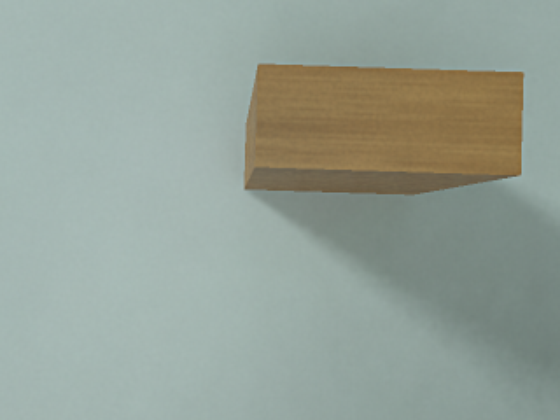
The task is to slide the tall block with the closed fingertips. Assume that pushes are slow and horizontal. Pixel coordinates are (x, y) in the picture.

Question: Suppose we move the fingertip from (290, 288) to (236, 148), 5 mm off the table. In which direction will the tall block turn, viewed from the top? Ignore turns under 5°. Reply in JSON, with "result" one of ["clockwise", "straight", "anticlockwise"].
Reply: {"result": "clockwise"}
